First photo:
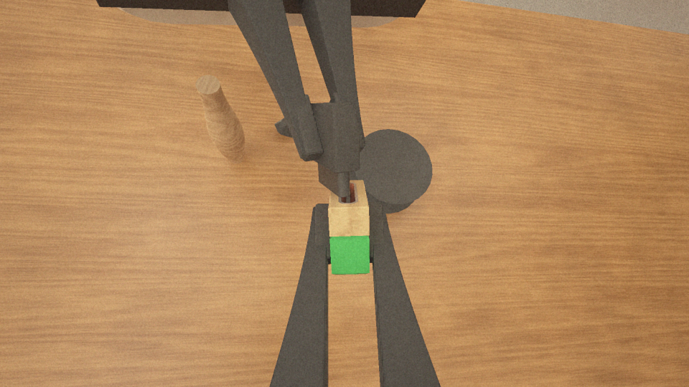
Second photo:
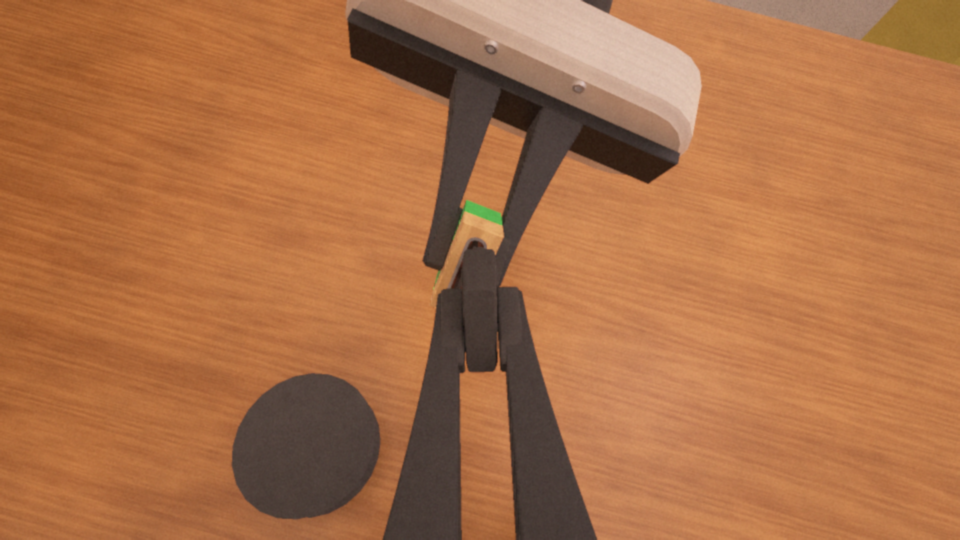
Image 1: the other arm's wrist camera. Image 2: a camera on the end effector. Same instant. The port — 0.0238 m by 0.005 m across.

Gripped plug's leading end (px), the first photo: (333, 188)
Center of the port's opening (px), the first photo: (348, 192)
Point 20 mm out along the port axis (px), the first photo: (346, 139)
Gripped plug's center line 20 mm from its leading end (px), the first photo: (330, 134)
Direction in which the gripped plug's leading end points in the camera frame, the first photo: [0.03, 0.95, 0.32]
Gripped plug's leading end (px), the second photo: (480, 280)
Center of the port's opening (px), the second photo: (465, 273)
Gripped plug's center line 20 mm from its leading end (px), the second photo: (480, 312)
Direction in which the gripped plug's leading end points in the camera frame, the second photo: [0.01, -0.42, 0.91]
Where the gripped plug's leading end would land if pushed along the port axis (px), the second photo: (480, 278)
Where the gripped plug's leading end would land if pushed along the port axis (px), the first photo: (333, 192)

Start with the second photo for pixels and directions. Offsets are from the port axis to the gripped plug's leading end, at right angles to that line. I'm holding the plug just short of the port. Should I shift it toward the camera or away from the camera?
I should shift it toward the camera.

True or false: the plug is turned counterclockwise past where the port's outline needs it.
True

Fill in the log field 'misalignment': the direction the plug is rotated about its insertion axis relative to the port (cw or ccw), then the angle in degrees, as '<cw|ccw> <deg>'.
ccw 23.6

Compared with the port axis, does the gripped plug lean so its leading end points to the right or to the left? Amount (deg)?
0.0 degrees

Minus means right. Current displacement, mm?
-5.2 mm
